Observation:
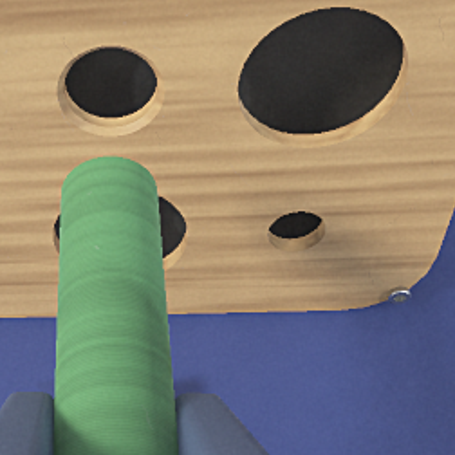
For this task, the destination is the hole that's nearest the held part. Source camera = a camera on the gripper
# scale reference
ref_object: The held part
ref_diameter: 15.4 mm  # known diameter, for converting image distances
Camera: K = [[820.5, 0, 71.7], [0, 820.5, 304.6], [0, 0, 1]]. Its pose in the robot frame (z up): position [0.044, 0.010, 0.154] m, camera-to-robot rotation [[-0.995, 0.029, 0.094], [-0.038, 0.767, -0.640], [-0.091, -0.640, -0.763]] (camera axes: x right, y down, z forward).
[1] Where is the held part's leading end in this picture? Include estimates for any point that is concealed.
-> [108, 185]
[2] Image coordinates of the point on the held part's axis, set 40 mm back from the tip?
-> [114, 389]
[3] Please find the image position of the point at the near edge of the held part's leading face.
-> [109, 158]
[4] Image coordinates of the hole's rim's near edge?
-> [111, 51]
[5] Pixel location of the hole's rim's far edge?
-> [109, 131]
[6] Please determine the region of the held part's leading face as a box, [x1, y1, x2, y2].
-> [74, 158, 144, 211]
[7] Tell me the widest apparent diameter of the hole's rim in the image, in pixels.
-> 94 px
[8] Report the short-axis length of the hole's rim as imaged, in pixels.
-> 79 px
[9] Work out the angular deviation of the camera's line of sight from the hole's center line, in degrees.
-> 35.7°
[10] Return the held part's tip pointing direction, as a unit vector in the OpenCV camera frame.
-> [0.01, -0.76, 0.65]
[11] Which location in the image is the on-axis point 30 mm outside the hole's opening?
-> [107, 209]
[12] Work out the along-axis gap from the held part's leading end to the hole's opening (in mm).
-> 23 mm
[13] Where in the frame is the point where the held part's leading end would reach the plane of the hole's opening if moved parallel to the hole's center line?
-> [111, 98]
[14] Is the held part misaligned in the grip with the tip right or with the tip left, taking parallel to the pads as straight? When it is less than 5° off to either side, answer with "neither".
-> neither
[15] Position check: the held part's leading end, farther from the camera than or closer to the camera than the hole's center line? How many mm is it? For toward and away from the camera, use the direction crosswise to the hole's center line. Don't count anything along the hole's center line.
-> farther, 1 mm
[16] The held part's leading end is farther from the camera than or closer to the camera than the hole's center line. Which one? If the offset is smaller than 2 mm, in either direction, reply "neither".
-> neither
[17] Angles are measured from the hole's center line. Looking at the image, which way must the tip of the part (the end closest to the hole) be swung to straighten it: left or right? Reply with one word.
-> right
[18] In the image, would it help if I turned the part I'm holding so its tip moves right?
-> Yes
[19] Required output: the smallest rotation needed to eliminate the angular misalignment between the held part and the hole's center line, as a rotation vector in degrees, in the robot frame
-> [-1, 0, -2]
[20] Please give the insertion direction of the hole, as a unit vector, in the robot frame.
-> [-0.01, -1.00, 0.00]
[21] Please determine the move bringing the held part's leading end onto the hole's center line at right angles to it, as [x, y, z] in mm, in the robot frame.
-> [0.0, 0.0, 1.2]
